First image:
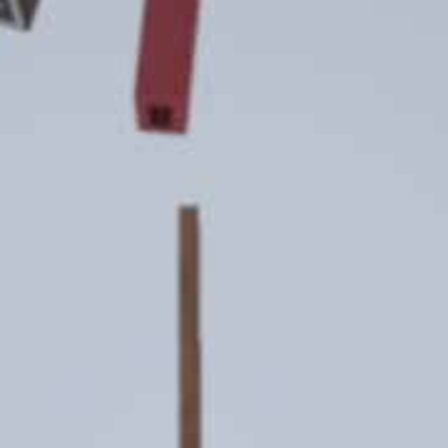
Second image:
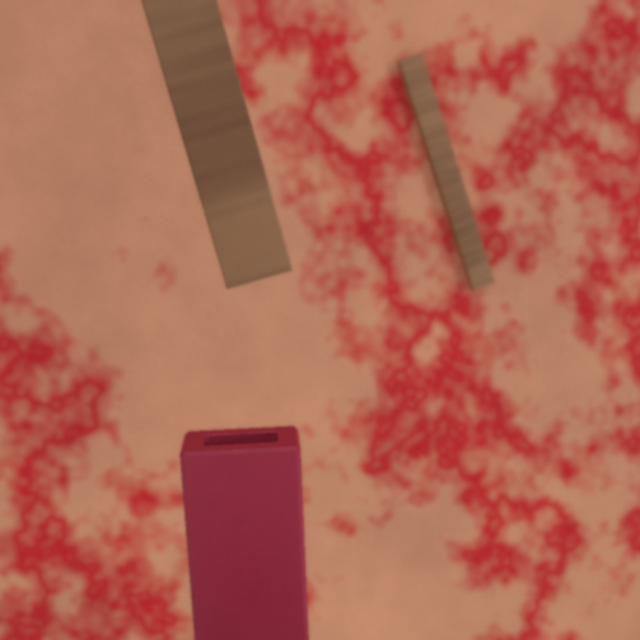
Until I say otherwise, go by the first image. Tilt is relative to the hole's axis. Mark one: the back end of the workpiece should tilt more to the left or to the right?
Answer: left
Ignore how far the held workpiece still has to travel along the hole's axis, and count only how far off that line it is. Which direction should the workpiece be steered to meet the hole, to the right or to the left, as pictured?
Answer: It should be steered to the left.
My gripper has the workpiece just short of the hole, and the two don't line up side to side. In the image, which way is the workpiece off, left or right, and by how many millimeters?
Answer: Right, 6 mm
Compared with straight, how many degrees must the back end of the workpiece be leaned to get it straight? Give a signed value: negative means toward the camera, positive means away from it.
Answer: +14°
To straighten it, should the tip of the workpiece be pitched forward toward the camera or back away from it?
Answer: The tip should be pitched forward toward the camera.
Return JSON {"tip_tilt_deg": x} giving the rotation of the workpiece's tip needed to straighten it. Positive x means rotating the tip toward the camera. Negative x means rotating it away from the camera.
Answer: {"tip_tilt_deg": 14}
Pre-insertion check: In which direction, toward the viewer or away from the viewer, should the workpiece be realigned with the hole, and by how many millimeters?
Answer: Toward the viewer, 3 mm
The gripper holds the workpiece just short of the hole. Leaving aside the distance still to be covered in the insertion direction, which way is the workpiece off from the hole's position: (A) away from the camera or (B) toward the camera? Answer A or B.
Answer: A
